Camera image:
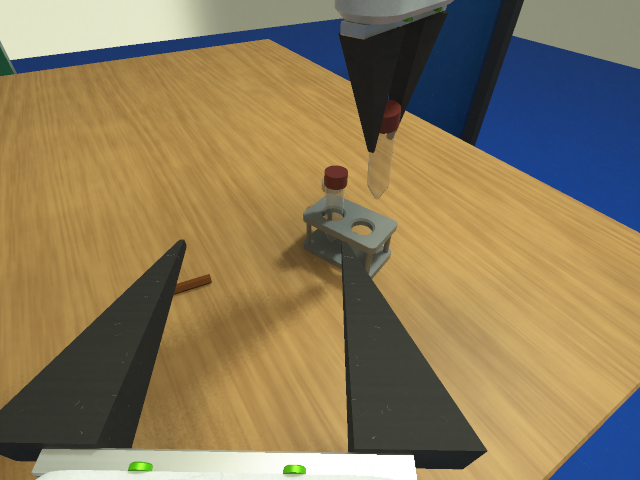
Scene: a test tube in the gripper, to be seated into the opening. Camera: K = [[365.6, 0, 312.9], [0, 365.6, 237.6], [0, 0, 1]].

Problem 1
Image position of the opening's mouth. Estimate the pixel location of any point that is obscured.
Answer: [362, 226]
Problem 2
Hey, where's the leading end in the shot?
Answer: [376, 197]
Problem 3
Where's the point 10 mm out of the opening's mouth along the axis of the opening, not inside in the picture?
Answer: [363, 217]
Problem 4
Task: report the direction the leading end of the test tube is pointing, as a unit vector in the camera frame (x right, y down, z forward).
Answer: [0.07, 0.61, 0.79]
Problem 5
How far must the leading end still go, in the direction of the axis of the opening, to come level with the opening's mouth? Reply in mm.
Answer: 38.8 mm
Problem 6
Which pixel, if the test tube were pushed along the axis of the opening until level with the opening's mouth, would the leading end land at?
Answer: [371, 233]
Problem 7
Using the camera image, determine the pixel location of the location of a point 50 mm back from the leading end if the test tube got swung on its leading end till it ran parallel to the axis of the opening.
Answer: [386, 139]
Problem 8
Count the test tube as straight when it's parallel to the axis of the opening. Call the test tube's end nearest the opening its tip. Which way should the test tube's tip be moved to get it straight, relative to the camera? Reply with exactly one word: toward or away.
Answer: toward
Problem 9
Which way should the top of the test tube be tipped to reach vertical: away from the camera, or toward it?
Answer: away
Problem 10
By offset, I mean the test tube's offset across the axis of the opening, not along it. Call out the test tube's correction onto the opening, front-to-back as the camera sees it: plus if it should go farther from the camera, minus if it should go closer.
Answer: +8.5 mm
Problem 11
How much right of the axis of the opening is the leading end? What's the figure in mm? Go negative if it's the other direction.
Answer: 8.6
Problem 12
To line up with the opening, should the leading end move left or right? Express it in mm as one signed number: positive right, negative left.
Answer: -8.6
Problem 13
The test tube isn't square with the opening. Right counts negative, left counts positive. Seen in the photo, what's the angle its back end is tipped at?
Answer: 3°
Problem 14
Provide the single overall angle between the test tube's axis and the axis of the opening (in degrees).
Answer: 11°
